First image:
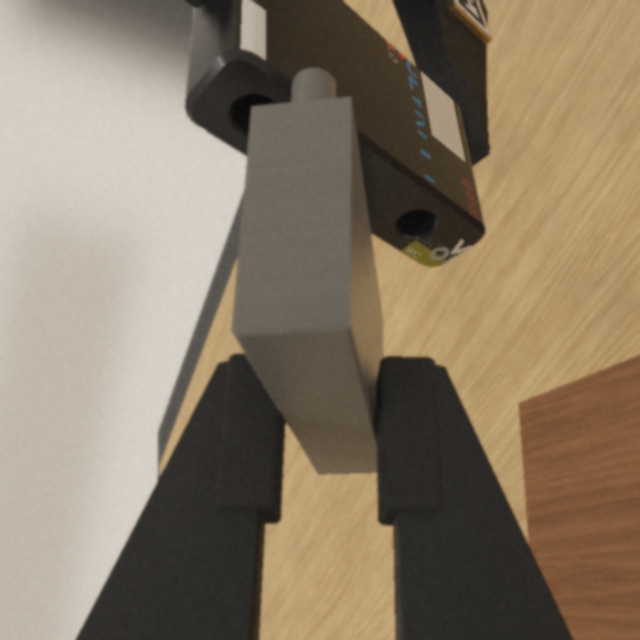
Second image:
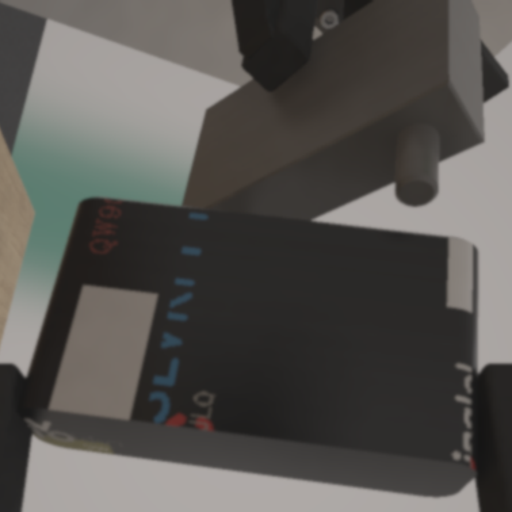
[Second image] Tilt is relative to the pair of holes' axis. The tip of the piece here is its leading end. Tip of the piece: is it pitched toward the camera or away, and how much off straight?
Toward, 6°
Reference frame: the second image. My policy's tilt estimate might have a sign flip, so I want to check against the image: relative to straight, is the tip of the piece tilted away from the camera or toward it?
The tip is tilted toward the camera.
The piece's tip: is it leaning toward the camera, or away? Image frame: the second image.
toward
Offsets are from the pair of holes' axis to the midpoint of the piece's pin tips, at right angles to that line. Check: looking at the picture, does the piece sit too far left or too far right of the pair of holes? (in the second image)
Too far right
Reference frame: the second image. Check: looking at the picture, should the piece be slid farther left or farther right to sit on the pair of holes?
Farther left
